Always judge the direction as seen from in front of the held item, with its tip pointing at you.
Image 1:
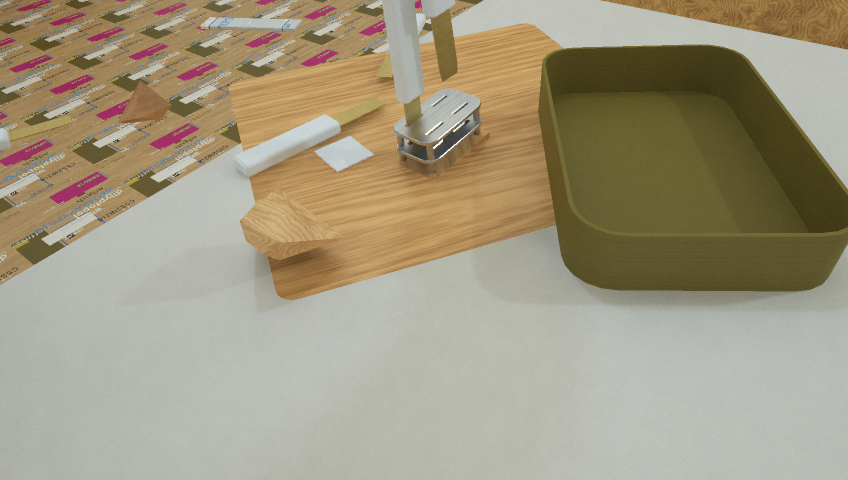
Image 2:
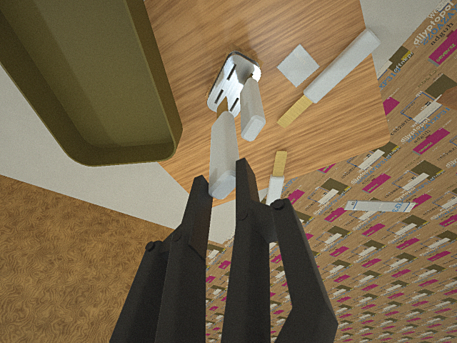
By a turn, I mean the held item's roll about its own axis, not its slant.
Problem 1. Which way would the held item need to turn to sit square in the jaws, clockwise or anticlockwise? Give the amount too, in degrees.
Anticlockwise, 25 degrees
